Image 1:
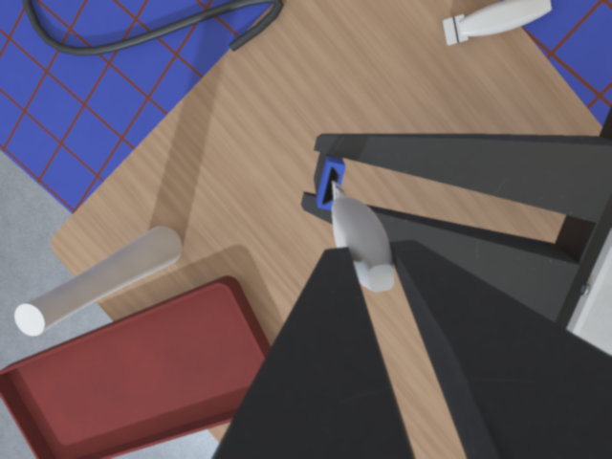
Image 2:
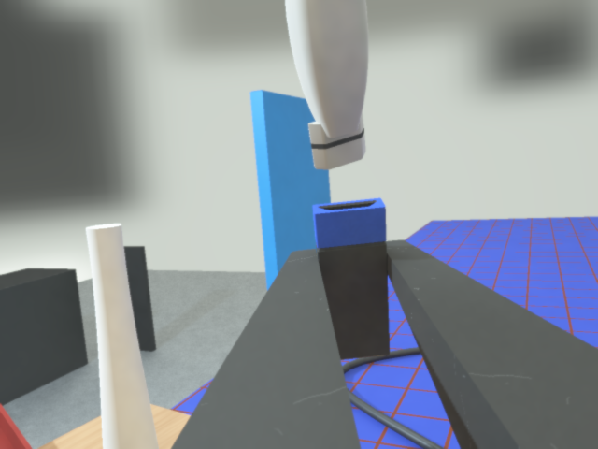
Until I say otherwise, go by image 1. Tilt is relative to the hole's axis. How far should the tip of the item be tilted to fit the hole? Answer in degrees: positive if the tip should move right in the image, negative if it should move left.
+5.6°

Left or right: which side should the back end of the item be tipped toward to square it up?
Left

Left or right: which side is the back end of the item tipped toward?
Right

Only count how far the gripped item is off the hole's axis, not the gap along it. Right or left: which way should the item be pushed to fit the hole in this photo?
It should be pushed to the left.

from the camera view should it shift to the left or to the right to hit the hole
to the left

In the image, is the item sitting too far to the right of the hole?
Yes

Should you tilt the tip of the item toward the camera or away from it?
away

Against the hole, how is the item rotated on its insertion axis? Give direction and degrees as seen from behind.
Anticlockwise 19.2°

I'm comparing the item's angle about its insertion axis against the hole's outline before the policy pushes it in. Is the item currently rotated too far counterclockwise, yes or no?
Yes.

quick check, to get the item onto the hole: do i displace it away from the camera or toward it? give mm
toward the camera, 1.4 mm

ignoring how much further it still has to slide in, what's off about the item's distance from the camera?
it's too far

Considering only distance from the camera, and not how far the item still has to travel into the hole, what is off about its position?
It is too far from the camera
